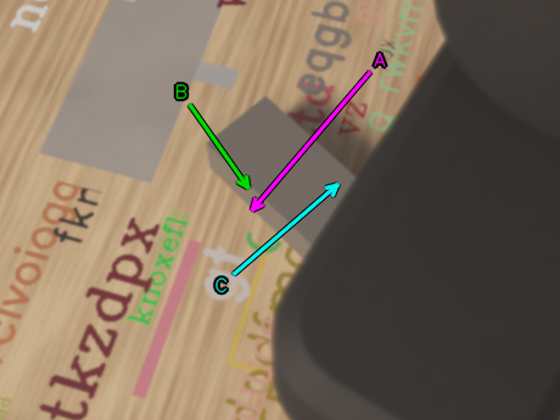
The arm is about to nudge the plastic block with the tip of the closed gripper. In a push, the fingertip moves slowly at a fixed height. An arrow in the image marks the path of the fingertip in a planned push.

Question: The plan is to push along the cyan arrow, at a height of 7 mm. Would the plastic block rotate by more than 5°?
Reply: Yes.
